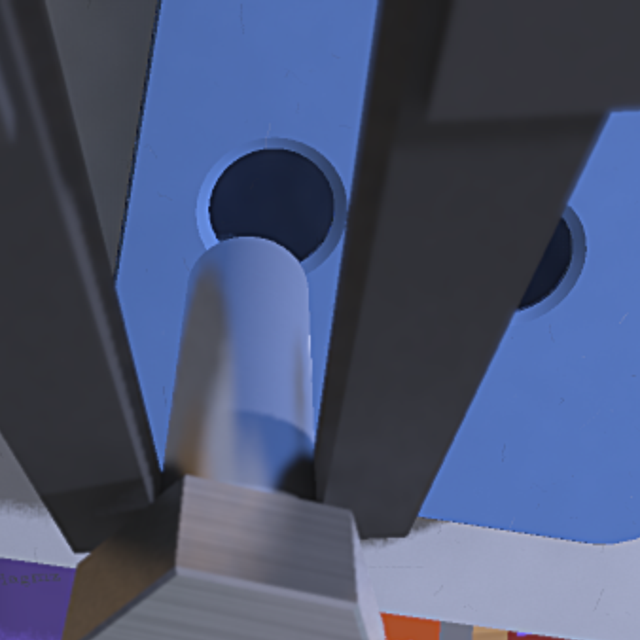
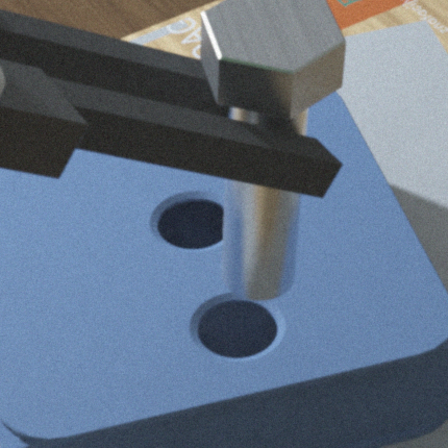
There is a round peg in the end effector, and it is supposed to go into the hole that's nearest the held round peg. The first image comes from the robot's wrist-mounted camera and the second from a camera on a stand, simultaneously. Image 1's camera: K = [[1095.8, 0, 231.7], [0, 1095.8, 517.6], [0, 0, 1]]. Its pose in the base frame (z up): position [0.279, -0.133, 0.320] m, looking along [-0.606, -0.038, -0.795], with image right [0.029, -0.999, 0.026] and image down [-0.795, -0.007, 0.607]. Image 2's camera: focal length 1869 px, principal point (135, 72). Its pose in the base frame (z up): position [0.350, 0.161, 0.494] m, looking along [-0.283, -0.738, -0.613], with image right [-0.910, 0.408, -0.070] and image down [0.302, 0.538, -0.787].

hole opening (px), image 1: (271, 213)
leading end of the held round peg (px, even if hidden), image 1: (247, 286)
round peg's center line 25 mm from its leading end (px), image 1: (243, 376)
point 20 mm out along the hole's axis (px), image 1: (279, 265)
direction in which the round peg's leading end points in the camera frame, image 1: [0.03, -0.65, 0.76]
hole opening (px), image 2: (237, 326)
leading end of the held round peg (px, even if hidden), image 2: (257, 279)
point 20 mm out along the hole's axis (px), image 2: (234, 269)
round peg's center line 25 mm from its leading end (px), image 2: (262, 206)
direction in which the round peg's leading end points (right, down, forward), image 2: [0.00, 0.77, 0.64]
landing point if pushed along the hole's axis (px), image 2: (259, 331)
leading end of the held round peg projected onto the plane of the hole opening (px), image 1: (243, 237)

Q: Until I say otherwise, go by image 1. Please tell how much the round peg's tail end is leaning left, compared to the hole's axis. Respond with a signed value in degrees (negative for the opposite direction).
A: 4

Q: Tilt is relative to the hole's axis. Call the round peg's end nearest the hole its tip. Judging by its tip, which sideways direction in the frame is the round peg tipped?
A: Right

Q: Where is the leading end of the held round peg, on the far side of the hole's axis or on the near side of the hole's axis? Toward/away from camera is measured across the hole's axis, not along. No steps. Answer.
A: far side

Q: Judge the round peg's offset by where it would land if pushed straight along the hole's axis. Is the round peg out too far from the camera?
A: Yes

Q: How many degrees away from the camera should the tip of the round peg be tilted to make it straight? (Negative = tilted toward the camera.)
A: 2°

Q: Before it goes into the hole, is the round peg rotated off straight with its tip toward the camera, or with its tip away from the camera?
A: It's rotated with its tip toward the camera.

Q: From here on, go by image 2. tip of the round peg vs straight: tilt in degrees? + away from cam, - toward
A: +2°

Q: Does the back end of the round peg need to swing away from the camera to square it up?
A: Yes
